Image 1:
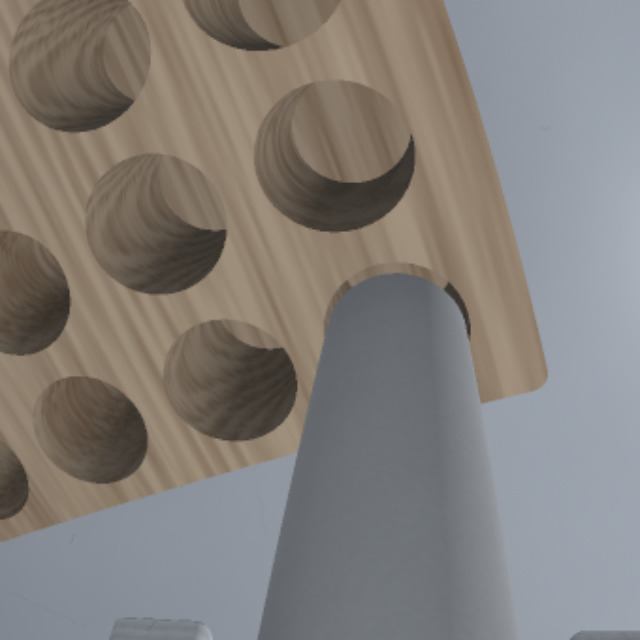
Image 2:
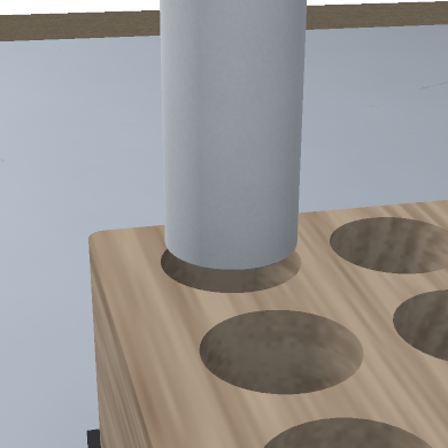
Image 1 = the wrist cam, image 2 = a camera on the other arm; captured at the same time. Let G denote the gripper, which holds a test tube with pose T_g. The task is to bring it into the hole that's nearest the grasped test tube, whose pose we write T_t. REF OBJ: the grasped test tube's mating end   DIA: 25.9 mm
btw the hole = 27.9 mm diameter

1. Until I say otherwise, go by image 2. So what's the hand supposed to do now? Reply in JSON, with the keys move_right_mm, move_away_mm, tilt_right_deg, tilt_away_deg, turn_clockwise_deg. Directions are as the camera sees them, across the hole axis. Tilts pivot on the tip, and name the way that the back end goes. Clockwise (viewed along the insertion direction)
{"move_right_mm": 0.0, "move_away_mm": 0.4, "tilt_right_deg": 0, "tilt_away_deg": 0, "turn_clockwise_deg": 0}
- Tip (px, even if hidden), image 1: [396, 337]
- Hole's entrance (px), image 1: [396, 331]
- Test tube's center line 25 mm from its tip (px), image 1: [395, 400]
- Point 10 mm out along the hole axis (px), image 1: [396, 353]
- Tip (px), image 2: [231, 244]
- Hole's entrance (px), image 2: [231, 260]
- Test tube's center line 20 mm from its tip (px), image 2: [232, 148]
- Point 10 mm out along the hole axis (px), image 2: [231, 214]
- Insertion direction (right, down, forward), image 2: [-0.04, 0.89, 0.45]
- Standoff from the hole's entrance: 4 mm
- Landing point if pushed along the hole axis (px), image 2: [231, 261]
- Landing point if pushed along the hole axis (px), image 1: [396, 329]

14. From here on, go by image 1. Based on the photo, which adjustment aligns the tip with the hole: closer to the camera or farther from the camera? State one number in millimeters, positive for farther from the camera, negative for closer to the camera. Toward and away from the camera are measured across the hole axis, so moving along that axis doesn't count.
0

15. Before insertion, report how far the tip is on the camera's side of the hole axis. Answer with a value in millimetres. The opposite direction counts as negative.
0
